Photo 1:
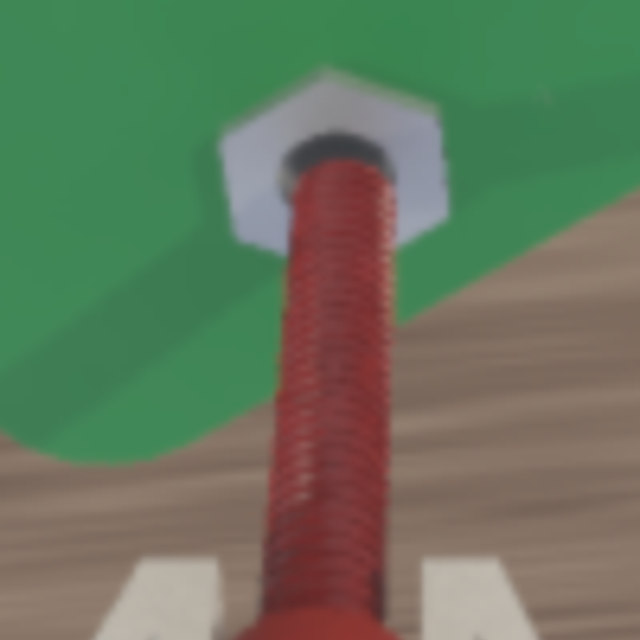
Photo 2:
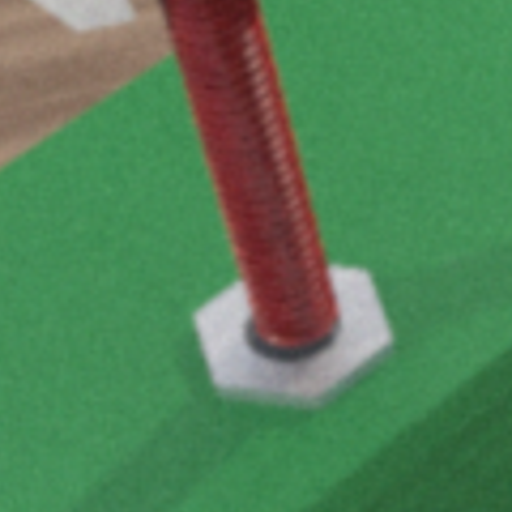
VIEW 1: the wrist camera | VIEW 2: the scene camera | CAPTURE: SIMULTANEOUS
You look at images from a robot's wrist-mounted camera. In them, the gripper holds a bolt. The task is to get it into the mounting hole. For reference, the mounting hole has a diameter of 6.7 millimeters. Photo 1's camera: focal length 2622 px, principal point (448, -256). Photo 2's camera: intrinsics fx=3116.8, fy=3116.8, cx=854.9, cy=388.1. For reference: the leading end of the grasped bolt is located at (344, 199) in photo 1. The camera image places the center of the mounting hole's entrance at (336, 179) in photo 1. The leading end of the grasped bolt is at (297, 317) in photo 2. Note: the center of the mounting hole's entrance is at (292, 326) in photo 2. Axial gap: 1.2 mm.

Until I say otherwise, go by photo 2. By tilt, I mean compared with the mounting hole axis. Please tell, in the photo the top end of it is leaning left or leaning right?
left
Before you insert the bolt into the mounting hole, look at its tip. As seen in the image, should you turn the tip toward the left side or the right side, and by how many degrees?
The left side, 3 degrees
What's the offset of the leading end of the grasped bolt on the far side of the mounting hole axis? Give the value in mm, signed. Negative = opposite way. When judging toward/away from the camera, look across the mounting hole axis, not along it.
-0.4
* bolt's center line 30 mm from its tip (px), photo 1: (321, 619)
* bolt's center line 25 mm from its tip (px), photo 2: (220, 39)
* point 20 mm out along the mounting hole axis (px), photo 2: (250, 108)
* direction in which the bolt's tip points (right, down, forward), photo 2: [0.06, 0.67, 0.74]
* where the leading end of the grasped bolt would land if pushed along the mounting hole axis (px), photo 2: (299, 329)
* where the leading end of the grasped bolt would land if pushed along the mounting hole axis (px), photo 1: (343, 184)
